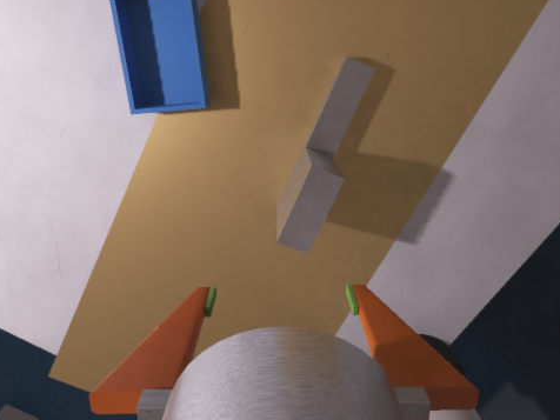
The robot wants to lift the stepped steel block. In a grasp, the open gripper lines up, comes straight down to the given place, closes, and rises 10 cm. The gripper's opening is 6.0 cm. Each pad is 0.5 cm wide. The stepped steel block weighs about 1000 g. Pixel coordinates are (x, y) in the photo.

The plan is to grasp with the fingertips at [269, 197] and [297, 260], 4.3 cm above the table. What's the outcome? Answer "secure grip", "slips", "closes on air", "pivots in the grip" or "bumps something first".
slips
